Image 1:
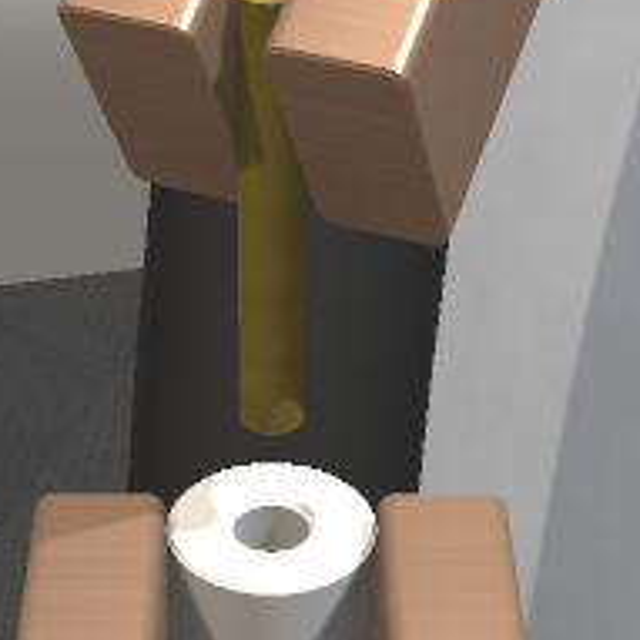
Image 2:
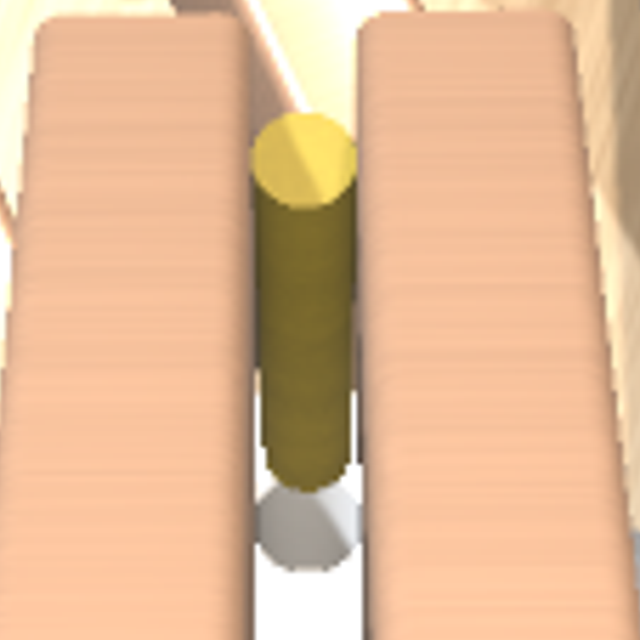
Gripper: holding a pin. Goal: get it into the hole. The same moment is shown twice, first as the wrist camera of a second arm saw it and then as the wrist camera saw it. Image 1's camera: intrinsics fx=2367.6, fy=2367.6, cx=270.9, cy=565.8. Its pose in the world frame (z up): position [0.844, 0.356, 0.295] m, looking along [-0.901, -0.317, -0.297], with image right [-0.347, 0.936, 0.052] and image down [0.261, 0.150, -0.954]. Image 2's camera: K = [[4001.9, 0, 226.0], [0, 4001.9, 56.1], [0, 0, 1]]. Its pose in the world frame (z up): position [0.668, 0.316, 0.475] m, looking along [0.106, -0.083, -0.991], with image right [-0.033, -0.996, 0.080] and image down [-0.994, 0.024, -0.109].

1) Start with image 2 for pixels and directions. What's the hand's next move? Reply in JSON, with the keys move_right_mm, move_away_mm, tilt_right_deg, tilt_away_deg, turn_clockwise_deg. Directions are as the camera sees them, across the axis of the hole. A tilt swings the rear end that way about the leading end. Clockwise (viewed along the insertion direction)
{"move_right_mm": 0.0, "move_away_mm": 0.0, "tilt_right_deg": 0, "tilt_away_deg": 0, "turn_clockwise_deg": 0}
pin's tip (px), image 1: (271, 416)
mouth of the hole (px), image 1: (271, 523)
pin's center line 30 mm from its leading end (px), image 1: (271, 77)
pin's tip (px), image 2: (307, 449)
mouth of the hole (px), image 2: (308, 520)
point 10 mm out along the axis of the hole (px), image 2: (307, 456)
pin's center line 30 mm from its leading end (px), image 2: (305, 221)
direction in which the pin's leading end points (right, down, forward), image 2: [0.02, 0.46, 0.89]
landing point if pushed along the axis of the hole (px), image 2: (308, 520)
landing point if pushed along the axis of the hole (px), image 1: (271, 523)
